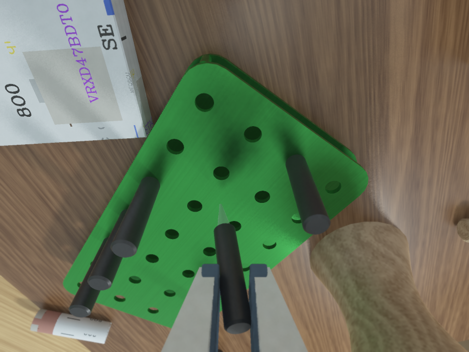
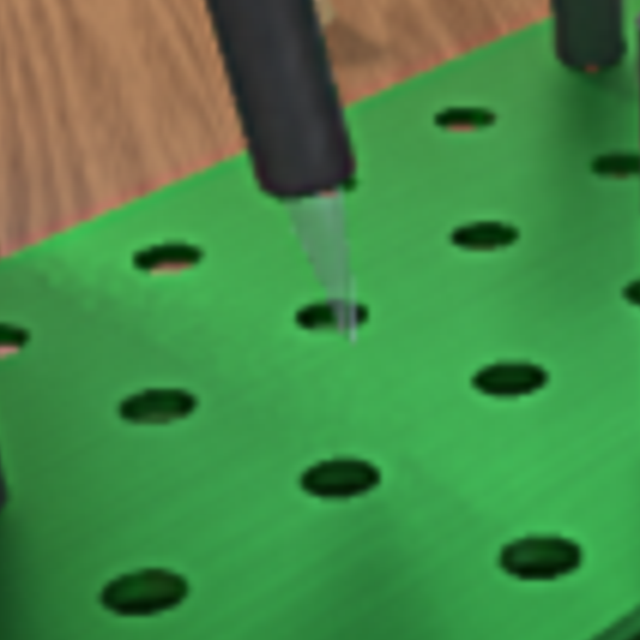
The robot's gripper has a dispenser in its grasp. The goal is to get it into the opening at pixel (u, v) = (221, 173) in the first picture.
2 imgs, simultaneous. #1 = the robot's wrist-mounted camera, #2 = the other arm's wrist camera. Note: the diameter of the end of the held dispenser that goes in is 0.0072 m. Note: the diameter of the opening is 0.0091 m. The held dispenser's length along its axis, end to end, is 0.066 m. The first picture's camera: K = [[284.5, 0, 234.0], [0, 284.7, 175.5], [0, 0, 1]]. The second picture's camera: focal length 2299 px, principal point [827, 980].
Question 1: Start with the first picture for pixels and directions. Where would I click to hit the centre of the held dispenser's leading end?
[220, 204]
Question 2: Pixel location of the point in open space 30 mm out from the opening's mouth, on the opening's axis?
[218, 208]
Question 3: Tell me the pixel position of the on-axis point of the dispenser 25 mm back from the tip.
[225, 240]
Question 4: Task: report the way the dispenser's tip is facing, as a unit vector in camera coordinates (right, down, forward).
[-0.14, -0.62, 0.77]
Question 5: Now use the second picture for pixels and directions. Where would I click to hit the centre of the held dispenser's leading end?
[352, 340]
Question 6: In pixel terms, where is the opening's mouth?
[340, 478]
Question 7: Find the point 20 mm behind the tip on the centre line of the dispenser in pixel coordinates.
[304, 164]
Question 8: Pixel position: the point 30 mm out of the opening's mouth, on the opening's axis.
[300, 218]
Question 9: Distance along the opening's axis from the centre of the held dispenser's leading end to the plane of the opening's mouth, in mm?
9.2 mm
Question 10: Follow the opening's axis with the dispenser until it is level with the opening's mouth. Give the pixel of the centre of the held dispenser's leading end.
[362, 414]
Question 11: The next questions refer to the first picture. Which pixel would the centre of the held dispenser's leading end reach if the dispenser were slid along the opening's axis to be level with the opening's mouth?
[221, 194]
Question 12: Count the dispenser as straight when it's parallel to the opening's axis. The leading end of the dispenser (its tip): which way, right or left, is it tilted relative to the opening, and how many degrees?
Left, 8°
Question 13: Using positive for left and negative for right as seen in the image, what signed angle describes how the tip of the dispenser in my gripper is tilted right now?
8°
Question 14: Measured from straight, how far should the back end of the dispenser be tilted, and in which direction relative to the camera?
4°, toward the camera
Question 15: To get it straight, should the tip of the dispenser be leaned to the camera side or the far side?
Lean it 4° to the far side.
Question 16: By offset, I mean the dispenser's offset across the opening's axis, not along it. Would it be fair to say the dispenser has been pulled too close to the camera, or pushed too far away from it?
pushed
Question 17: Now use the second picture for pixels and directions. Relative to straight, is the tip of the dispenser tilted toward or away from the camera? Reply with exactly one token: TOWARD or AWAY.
TOWARD
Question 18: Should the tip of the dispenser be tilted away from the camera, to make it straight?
Yes
